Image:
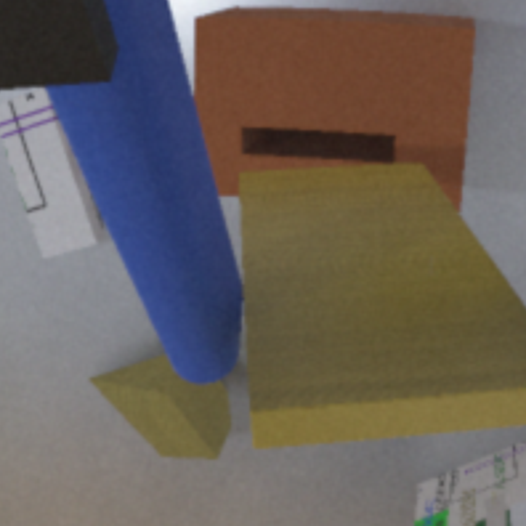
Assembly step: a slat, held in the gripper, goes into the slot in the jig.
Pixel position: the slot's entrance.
(316, 144)
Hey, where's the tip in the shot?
(331, 178)
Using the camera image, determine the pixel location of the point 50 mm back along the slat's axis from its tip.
(370, 283)
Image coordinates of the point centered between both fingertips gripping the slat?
(386, 325)
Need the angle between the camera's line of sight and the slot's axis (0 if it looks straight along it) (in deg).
15°
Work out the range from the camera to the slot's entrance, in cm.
21.2 cm
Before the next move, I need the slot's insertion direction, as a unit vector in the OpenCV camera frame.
[0.08, -0.44, 0.90]
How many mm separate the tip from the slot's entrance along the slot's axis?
42.9 mm
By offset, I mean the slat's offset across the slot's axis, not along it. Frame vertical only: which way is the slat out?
Toward the top
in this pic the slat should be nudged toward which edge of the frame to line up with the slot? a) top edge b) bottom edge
b
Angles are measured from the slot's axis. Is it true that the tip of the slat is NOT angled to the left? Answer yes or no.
no
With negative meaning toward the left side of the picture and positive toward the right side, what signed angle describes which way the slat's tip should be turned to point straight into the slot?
+14°
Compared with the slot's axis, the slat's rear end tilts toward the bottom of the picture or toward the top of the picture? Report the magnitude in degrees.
Down, 2°
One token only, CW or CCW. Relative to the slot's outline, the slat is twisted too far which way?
CCW
